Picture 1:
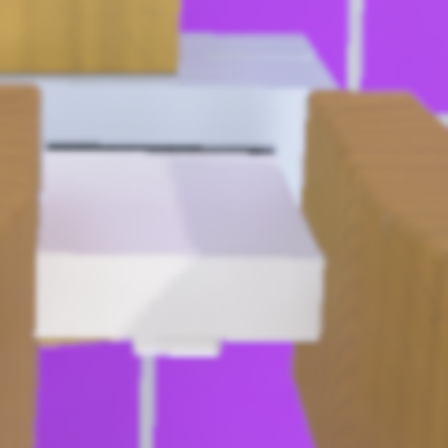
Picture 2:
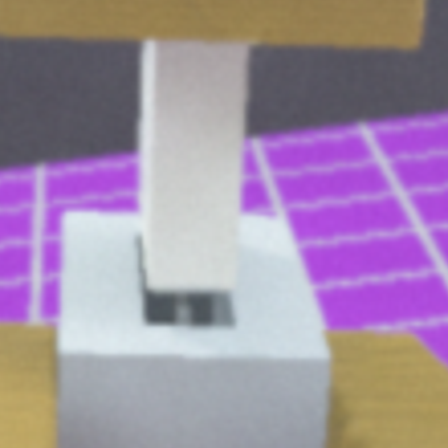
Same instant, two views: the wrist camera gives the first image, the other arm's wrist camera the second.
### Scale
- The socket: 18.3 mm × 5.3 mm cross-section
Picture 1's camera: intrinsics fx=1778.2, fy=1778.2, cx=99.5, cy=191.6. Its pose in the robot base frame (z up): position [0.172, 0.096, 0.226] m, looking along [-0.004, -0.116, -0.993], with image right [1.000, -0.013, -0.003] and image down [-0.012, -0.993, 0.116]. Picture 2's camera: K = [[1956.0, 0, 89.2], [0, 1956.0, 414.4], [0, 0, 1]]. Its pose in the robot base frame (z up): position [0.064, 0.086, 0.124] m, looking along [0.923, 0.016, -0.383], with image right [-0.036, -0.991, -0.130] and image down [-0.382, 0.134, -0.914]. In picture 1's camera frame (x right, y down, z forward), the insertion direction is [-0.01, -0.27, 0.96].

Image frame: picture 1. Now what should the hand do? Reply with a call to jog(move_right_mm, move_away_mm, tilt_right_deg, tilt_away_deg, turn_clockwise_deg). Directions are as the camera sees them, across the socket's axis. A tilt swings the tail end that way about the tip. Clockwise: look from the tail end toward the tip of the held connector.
jog(0.1, 0.1, 0, 0, 0)
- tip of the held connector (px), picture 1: [159, 182]
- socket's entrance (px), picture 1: [159, 176]
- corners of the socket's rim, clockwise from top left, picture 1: [45, 142], [276, 146], [272, 210], [44, 206]
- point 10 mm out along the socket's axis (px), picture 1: [165, 211]
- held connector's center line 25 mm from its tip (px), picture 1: [176, 281]
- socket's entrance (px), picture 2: [183, 277]
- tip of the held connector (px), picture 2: [184, 246]
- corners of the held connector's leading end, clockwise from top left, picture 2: [139, 205], [216, 206], [236, 293], [147, 291]
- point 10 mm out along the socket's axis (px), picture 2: [190, 115]
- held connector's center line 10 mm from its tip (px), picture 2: [190, 82]
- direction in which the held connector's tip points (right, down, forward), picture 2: [-0.02, 0.93, 0.37]
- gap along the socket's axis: 2 mm
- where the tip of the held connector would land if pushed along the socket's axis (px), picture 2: [182, 278]
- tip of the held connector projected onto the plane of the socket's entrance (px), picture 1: [158, 176]
